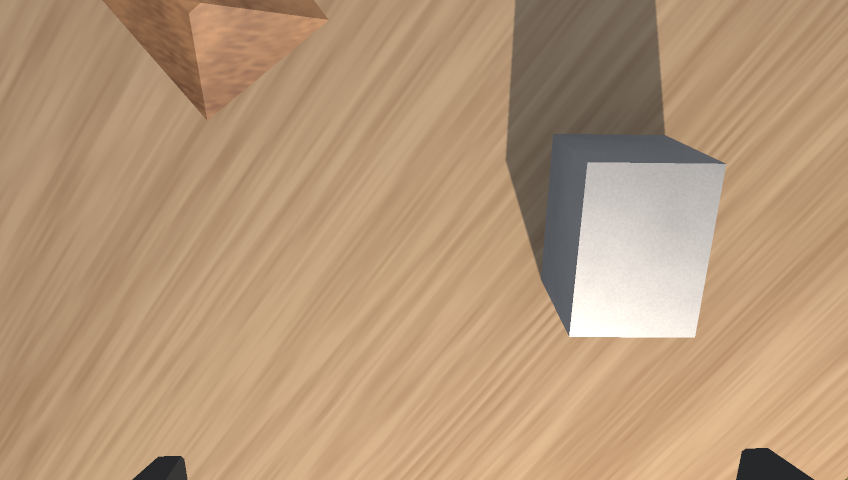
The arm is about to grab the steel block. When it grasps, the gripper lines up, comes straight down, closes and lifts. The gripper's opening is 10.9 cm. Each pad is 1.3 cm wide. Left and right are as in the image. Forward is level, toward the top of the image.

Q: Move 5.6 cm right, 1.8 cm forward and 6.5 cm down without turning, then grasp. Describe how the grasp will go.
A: The fingers miss it, and close on air.
